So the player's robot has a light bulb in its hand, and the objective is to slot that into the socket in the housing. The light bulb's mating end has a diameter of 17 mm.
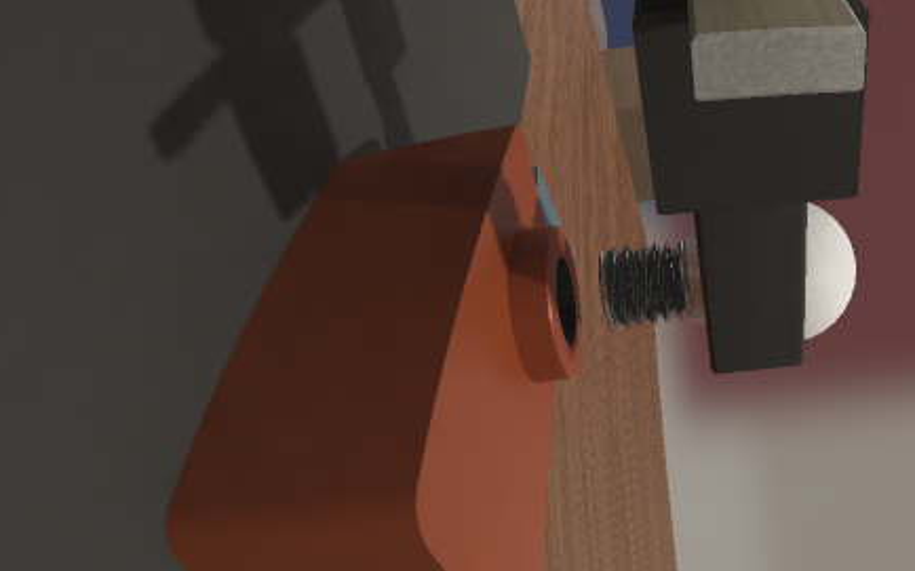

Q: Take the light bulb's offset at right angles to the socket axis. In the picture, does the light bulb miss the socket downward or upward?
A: It misses upward in the picture.
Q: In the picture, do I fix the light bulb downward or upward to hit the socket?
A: Fix it downward in the picture.
